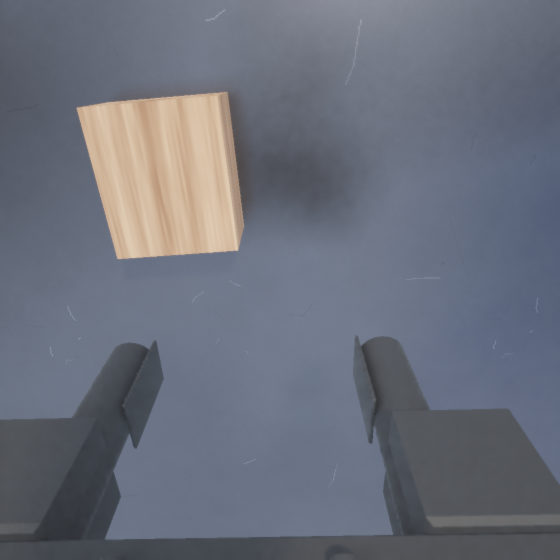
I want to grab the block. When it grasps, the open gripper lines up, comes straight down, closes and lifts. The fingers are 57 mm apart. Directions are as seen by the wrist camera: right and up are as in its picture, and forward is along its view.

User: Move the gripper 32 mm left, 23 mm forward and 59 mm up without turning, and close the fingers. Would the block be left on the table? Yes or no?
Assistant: No

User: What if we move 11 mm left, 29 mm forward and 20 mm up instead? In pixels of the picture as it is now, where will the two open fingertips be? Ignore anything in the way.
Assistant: (151, 290) and (308, 286)

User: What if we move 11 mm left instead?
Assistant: (121, 359) and (314, 355)

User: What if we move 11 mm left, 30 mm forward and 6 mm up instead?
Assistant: (153, 327) and (309, 323)
